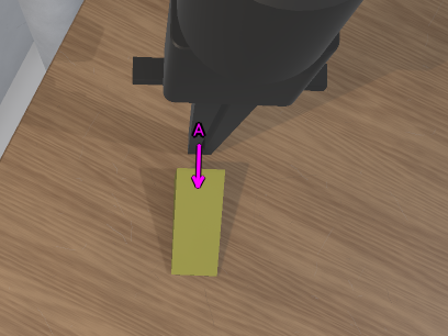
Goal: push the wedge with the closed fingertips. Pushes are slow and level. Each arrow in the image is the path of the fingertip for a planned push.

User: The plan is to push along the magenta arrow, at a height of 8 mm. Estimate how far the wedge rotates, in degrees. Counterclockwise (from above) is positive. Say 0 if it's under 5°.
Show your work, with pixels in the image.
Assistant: The push goes from [199, 145] to [197, 186].
In the image, it goes mostly down.
The center of mass is at [197, 211].
The push's line passes through the center of mass.
Pushing down, through the center of mass, slides it with almost no turn.
Answer: 0
